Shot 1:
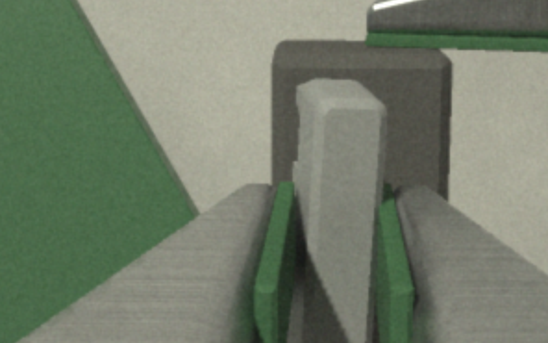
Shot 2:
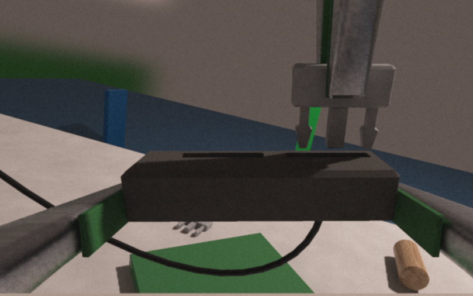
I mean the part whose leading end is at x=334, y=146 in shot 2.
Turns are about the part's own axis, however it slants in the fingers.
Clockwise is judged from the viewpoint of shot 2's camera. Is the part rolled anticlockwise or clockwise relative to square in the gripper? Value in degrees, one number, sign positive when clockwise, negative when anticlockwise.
+3

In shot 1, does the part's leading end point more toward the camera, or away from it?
away

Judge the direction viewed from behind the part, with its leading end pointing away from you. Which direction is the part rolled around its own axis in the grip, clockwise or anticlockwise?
clockwise

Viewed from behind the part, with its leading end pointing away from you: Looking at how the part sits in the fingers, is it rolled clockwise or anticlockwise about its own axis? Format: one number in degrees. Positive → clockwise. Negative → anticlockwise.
+3
